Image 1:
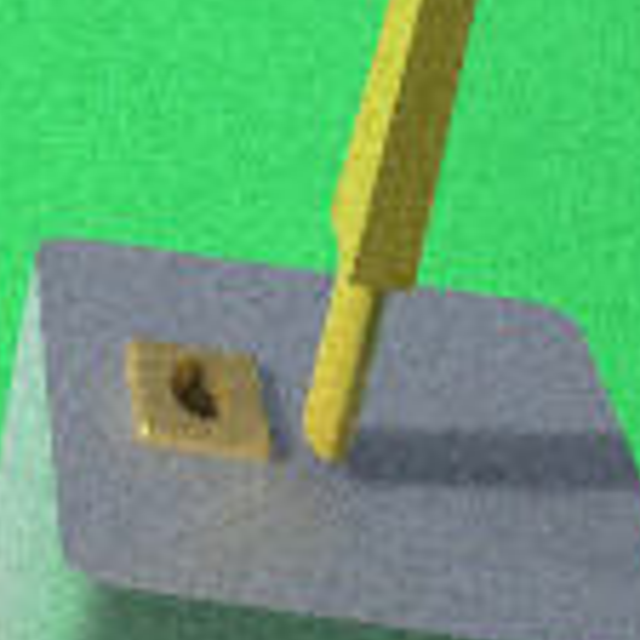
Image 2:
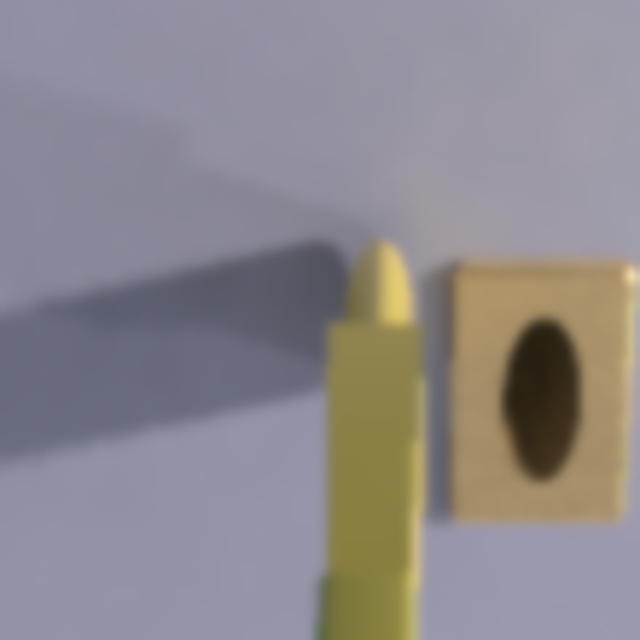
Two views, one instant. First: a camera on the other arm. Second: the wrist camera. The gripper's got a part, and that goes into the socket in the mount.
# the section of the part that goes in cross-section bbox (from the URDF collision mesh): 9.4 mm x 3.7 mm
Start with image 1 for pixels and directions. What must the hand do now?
Shift the part 10.3 mm to the left and 3.6 mm away from the viewer. Then slide it straight in.
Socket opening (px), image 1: (199, 389)
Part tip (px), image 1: (326, 433)
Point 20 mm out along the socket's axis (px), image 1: (244, 163)
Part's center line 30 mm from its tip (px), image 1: (411, 89)
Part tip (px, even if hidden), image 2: (378, 315)
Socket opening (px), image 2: (541, 401)
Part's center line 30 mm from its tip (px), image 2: (371, 547)
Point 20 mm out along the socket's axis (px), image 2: (562, 560)
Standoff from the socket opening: 0.4 mm
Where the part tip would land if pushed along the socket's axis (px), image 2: (378, 312)
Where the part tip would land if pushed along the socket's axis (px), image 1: (325, 438)

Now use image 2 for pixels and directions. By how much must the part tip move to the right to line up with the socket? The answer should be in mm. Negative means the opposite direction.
8.9

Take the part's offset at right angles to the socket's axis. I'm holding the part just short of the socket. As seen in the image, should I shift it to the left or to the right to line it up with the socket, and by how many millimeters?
To the right, 8.9 mm

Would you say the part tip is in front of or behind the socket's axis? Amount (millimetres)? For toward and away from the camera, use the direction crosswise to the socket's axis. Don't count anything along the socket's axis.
In front, 6.2 mm

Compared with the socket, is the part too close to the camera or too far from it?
Too close
